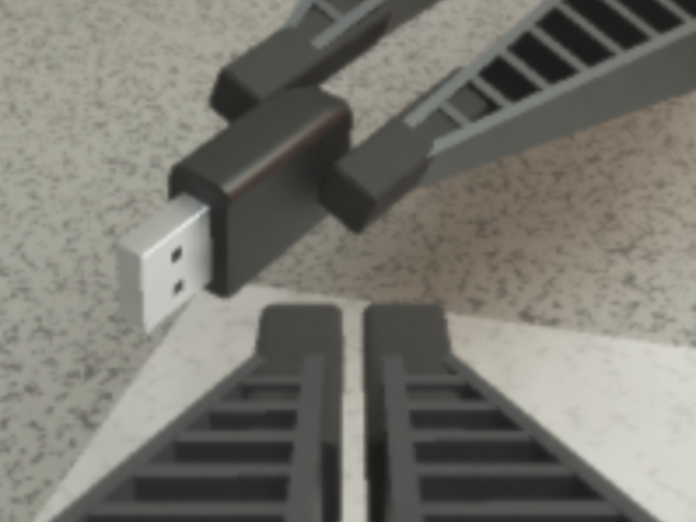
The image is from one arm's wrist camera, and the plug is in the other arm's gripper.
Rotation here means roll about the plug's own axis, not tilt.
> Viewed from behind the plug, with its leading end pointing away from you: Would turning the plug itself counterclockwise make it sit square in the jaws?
yes

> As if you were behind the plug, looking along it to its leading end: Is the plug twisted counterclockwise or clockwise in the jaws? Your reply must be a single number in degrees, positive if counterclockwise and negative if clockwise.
-19.4
